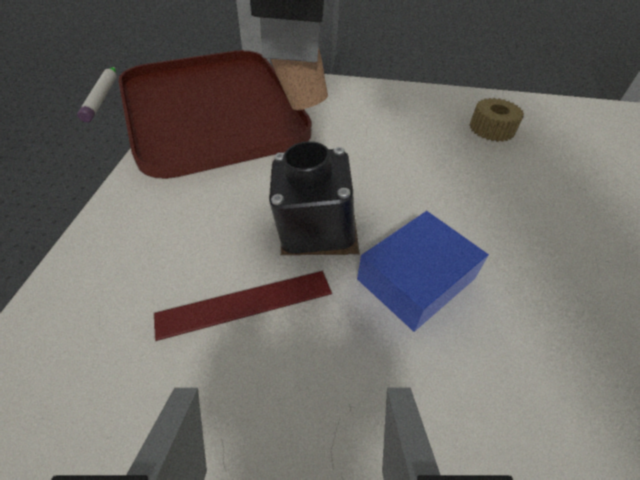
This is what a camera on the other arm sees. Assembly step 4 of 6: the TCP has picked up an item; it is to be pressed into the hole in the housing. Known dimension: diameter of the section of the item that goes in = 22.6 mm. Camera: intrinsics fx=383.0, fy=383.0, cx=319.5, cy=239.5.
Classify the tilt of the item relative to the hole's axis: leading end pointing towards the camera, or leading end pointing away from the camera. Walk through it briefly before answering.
If it were straight, the item would be seen about 61° from end-on
It's seen about 74° from end-on
Its rear end leans 74 - 61 = 13° away from the camera, so its leading end points towards the camera
Answer: towards

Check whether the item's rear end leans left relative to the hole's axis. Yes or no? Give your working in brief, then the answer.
Leading end at (309, 101)
10 mm back along its center line: (303, 81)
If it were straight, that would be at (307, 82)
The difference has a component of 3.7 px left
At about 2.06 px/mm, that's 3.7 / 2.06 = 1.8 mm
Its rear end leans asin(1.8 / 10) = 10° that way, so its leading end points right
Answer: yes

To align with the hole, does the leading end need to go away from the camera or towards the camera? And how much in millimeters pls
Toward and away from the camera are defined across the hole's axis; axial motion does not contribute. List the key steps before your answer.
Leading end at (309, 101), hole at (306, 155)
Gap along the axis ≈ 28.4 mm
Pushed straight in, it lands at (316, 148)
Its miss has a component of 5.2 px away from the camera
Scale that way ≈ 1.09 px/mm
Offset = 5.2 / 1.09 = 4.8 mm
Answer: 4.8 mm towards
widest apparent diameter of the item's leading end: 38 px
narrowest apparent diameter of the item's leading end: 11 px
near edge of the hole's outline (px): (307, 168)
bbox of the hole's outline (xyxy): [285, 142, 327, 168]
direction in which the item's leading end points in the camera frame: [0.29, 0.76, 0.58]
